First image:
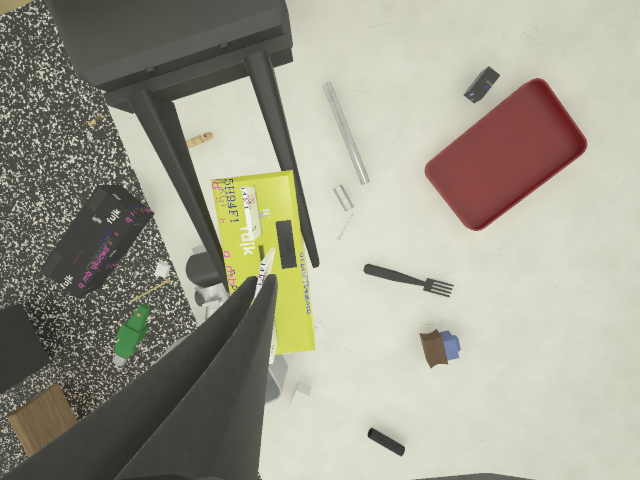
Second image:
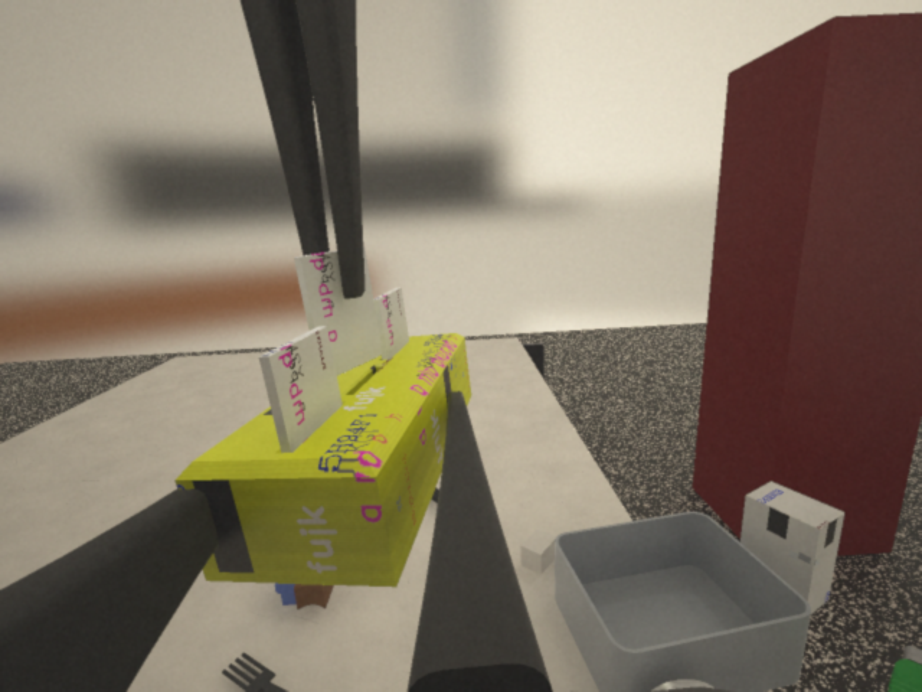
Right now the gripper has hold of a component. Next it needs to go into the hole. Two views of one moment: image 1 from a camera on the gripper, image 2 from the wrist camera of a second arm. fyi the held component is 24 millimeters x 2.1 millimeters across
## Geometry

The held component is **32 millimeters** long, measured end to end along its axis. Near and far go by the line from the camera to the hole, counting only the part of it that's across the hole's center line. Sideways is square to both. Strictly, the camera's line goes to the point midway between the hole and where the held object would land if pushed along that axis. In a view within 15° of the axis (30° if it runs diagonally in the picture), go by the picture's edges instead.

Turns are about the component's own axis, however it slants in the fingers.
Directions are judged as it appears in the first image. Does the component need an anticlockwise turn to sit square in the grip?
Yes
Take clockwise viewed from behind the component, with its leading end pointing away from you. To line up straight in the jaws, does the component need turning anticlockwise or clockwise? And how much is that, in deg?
18.9 degrees anticlockwise
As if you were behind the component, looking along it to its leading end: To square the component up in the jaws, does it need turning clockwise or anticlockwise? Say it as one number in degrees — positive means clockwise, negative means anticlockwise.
-18.9
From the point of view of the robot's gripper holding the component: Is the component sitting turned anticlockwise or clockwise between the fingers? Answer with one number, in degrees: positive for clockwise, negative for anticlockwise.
18.9
